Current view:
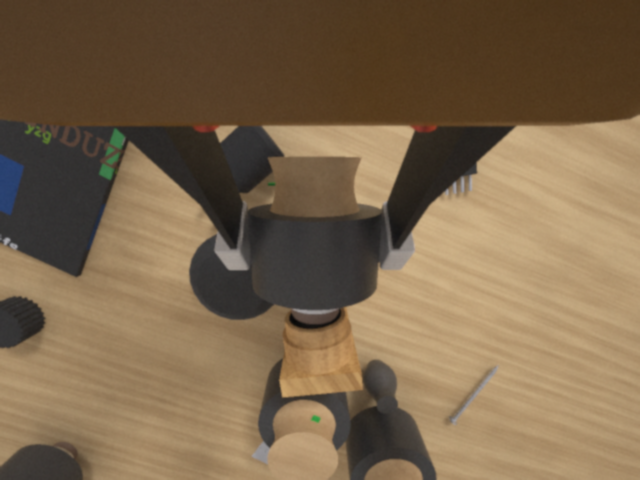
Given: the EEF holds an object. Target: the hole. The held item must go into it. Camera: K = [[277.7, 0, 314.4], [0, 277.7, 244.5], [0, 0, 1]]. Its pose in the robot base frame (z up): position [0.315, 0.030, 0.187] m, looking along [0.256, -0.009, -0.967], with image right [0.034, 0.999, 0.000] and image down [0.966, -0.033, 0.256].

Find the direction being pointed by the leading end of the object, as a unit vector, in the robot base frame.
[1.00, -0.03, -0.02]
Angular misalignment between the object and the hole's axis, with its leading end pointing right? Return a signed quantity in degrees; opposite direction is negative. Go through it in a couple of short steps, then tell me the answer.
Leading end at [315, 311]
50 mm back along its center line: [314, 209]
If it were straight, that would be at [302, 209]
The difference has a component of 12.4 px right
At about 2.29 px/mm, that's 12.4 / 2.29 = 5.4 mm
Its tail end leans asin(5.4 / 50) = 6° that way, so its leading end points left
Answer: -6
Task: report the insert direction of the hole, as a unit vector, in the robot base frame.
[1.00, 0.08, 0.00]
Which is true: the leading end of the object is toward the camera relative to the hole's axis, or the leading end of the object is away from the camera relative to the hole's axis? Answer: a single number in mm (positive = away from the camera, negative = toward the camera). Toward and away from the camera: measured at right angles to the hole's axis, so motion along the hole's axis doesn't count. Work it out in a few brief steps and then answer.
Leading end at [315, 311], hole at [315, 314]
Gap along the axis ≈ 1.3 mm
Pushed straight in, it lands at [315, 314]
Its miss has a component of 0.1 px away from the camera
Scale that way ≈ 1.02 px/mm
Offset = 0.1 / 1.02 = 0.1 mm
Answer: +0.1
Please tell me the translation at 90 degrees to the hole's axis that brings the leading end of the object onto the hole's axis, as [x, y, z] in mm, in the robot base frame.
[0.0, -0.1, 0.1]
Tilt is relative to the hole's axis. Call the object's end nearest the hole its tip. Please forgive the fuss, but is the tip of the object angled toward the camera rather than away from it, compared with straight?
No
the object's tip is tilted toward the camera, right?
no
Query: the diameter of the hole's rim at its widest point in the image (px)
53 px
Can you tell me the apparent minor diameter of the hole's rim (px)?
26 px
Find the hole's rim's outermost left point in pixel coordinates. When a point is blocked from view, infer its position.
[288, 318]
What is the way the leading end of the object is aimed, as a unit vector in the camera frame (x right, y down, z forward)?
[0.00, 0.96, 0.28]
